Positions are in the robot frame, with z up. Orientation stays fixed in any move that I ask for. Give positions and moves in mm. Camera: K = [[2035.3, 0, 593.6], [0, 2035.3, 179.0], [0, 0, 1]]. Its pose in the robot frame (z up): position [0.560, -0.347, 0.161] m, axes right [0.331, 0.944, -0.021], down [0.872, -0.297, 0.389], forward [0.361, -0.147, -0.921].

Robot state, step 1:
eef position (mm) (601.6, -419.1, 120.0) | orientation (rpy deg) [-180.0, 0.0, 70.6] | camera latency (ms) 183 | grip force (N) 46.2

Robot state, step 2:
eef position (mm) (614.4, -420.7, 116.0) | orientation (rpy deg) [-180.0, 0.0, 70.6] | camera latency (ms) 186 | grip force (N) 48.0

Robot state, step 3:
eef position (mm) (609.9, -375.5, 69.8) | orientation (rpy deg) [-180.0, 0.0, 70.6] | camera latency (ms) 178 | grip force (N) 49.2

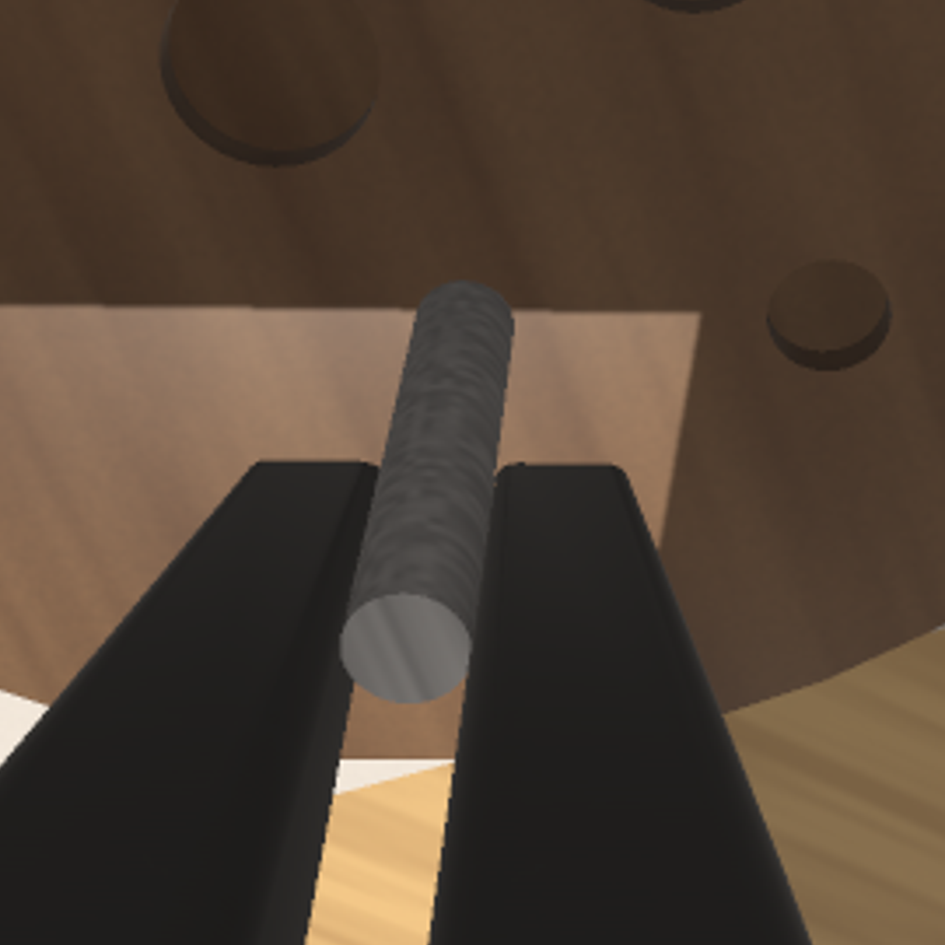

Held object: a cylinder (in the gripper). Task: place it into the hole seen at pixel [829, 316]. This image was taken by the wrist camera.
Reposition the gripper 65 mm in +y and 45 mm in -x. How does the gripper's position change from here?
(-45.0, 65.0, 0.0)
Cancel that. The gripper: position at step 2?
(614.4, -420.7, 116.0)
